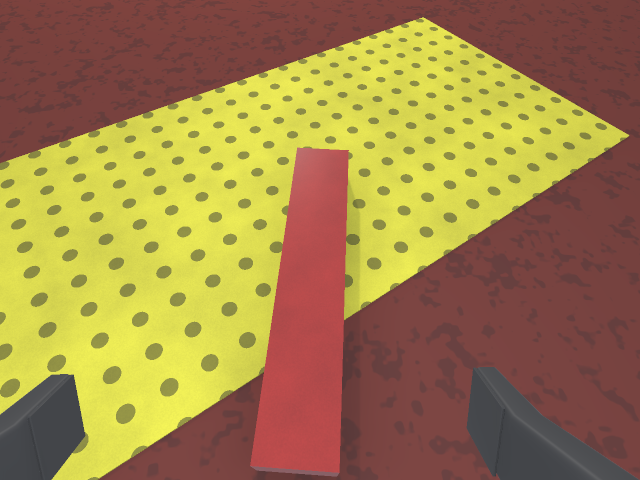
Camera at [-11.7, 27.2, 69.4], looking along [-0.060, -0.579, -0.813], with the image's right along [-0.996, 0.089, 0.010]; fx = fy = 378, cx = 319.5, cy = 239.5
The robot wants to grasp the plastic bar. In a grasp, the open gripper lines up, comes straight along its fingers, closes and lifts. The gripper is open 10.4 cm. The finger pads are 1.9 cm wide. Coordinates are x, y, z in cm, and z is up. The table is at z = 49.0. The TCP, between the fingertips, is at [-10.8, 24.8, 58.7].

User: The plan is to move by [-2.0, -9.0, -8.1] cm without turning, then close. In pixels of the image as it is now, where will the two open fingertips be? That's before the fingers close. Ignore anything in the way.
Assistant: [229, 267] and [407, 265]

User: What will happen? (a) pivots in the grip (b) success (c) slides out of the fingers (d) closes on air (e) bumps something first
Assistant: b

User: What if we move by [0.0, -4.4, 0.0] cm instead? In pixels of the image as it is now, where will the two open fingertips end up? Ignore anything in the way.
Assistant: [117, 264] and [427, 260]

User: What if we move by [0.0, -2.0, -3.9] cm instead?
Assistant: [146, 371] and [419, 367]

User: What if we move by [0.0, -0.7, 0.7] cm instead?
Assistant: [74, 372] and [469, 366]
